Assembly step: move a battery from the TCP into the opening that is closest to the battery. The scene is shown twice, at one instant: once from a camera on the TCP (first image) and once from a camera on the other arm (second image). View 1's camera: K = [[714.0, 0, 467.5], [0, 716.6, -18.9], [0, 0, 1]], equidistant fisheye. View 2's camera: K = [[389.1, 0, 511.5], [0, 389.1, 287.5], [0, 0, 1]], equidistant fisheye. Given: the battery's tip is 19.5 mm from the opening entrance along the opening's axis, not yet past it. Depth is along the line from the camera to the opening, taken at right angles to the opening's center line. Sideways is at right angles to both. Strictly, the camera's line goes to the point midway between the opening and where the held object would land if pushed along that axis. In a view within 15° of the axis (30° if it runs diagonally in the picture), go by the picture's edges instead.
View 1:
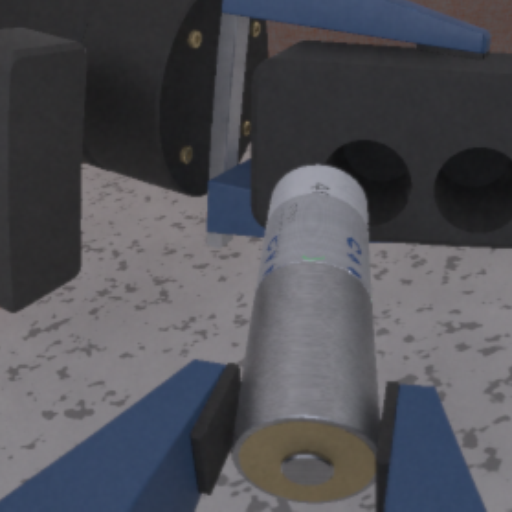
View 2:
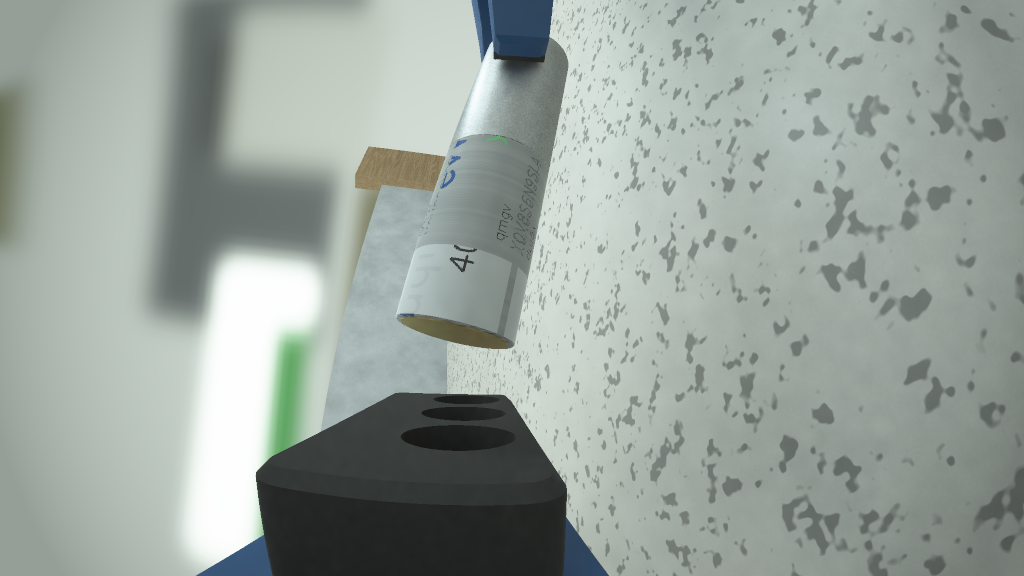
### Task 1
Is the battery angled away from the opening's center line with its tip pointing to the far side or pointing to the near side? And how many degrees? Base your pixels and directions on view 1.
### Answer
9 degrees to the near side

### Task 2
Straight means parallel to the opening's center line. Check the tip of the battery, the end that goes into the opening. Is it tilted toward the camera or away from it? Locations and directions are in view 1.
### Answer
Toward the camera

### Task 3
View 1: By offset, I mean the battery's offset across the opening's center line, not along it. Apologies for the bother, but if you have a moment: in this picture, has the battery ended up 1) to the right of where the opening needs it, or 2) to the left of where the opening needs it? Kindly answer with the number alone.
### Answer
2

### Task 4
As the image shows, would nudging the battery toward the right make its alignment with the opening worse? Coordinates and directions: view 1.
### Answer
No

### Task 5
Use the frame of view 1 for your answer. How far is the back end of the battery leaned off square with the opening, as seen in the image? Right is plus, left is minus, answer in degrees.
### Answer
12°

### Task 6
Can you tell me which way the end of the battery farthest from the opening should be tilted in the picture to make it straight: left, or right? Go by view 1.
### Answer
Left
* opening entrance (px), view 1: (366, 183)
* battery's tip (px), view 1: (319, 206)
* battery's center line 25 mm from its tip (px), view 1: (314, 275)
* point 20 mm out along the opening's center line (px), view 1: (355, 211)
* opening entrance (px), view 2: (458, 436)
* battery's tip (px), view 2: (454, 334)
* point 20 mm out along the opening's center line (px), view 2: (458, 333)
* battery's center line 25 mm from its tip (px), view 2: (485, 208)
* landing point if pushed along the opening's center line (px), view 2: (454, 446)
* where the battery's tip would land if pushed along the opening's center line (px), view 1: (332, 179)
